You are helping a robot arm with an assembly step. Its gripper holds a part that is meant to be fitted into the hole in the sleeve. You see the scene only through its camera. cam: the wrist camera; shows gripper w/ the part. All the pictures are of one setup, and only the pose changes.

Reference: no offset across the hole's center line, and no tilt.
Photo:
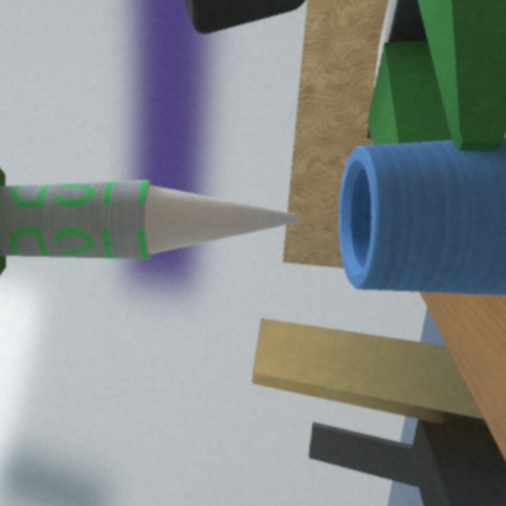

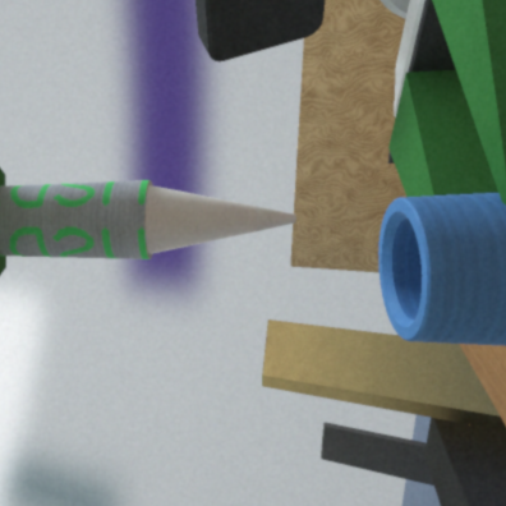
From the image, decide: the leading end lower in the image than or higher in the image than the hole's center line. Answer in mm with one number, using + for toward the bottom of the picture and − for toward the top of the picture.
-10.9

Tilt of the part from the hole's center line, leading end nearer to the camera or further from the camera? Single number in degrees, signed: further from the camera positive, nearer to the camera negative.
0
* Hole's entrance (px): [399, 268]

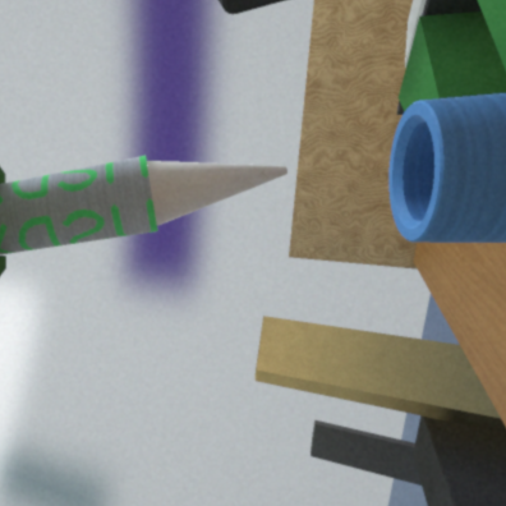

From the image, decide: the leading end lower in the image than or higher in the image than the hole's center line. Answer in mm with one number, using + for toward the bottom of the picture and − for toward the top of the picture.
-1.6

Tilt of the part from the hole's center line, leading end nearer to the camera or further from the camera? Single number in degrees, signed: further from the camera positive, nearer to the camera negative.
7
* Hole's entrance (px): [411, 172]

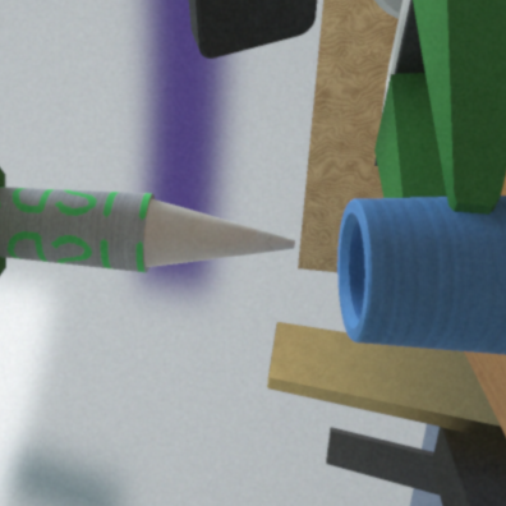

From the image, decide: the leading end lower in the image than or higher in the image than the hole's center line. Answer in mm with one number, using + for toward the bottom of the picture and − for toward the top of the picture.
-5.1

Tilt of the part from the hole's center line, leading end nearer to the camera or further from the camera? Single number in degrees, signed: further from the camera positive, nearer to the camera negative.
2
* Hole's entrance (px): [350, 270]

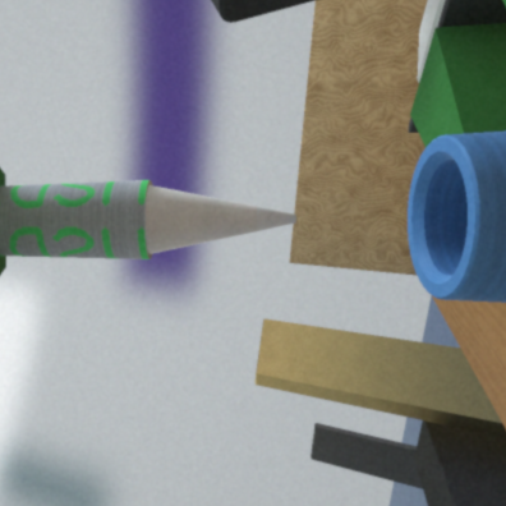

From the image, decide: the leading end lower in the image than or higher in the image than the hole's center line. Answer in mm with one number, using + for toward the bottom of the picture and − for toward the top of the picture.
-0.1

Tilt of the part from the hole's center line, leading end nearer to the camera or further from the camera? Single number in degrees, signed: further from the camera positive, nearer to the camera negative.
0
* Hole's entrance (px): [436, 217]

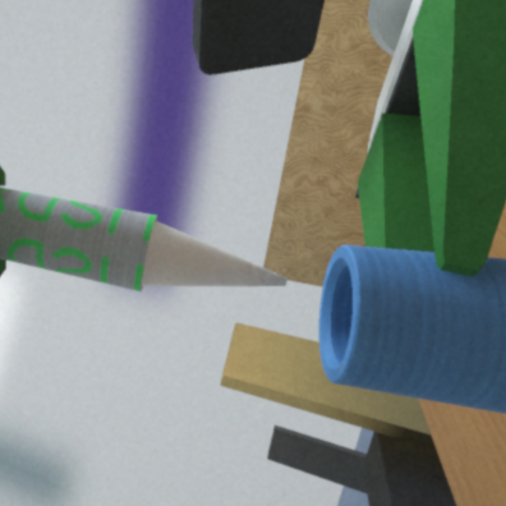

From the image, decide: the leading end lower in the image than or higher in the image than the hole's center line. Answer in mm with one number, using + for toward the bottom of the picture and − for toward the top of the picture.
-5.3

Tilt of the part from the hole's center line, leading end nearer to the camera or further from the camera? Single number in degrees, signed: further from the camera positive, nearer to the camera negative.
3
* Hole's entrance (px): [335, 312]

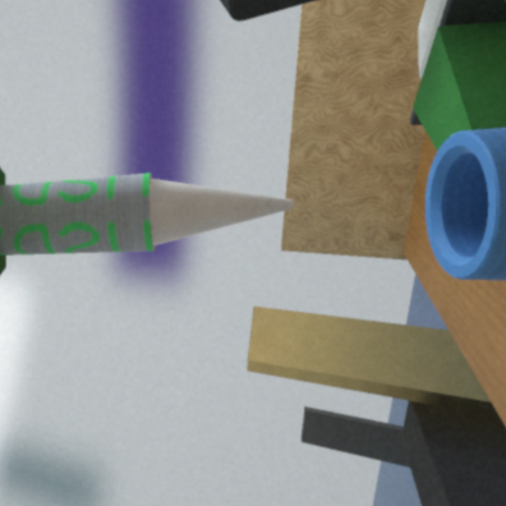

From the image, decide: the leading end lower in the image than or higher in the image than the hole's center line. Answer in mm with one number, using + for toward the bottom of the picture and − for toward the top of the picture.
-1.4

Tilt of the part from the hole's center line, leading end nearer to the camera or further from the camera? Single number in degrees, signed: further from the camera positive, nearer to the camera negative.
2
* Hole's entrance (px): [455, 205]

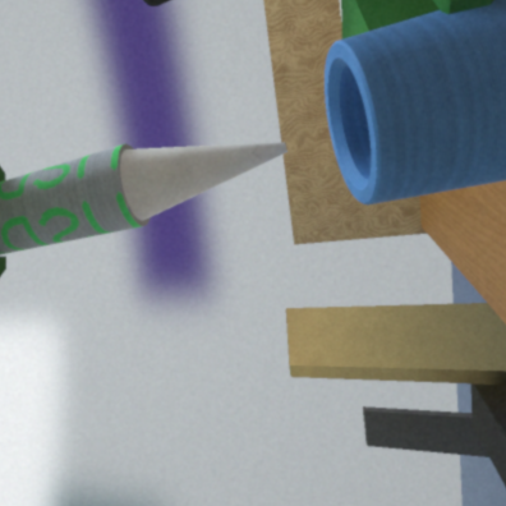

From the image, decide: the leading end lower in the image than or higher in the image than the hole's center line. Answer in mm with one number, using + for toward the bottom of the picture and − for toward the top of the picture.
1.4

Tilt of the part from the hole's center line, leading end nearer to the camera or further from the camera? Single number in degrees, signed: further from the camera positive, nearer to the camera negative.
-10
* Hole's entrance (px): [347, 125]
